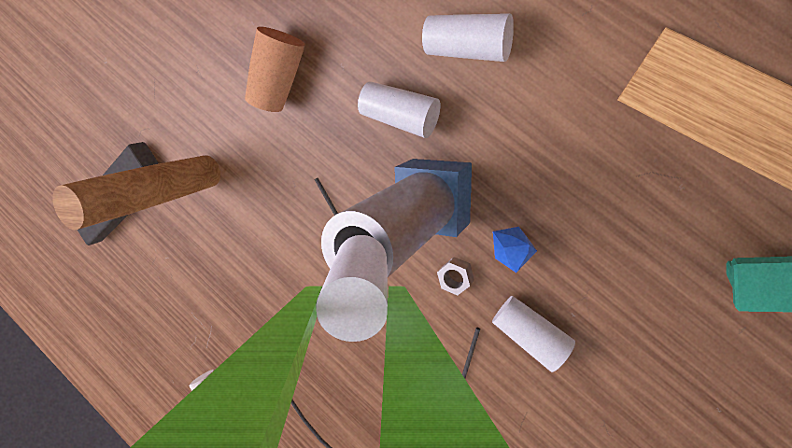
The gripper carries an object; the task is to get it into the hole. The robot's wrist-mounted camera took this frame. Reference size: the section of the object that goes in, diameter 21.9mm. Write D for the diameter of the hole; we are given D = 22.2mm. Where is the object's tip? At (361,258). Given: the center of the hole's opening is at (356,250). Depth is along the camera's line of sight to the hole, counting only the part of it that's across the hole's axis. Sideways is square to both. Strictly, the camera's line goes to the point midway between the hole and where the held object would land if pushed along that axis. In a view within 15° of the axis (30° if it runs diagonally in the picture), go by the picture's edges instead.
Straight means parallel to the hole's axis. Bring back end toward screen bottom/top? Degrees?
Toward screen top, 15°
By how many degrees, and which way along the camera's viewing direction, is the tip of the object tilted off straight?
19° away from the camera
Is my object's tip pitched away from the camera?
Yes.
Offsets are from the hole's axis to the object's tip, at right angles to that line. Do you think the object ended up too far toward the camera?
Yes
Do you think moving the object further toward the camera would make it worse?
Yes
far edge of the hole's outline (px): (339,262)
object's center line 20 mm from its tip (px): (357,279)
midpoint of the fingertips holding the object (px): (355,290)
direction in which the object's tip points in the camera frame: [0.00, -0.29, 0.96]
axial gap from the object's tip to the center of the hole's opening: 5 mm
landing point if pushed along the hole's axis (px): (368,253)
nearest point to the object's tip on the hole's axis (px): (349,255)
